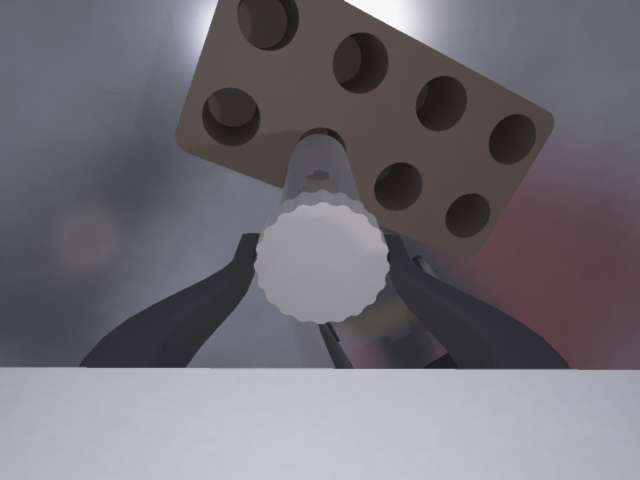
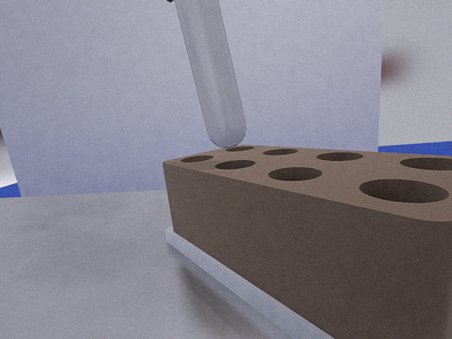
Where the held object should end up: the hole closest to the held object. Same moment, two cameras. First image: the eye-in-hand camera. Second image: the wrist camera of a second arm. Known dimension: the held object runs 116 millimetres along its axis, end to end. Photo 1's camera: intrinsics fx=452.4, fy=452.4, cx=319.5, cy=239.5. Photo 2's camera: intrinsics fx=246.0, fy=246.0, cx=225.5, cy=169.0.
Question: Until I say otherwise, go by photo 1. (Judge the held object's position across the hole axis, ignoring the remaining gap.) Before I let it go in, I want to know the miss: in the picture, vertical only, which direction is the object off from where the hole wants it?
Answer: Up
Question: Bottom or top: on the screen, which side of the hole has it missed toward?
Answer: top
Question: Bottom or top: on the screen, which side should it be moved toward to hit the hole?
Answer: bottom
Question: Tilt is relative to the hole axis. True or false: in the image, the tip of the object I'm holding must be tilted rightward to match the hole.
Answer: False
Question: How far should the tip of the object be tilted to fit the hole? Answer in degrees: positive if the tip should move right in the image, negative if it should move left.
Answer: -9°
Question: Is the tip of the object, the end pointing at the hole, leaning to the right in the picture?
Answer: Yes
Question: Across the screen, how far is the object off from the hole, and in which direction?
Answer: 2.6 mm to the left
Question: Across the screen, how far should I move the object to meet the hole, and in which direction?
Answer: 2.6 mm to the right
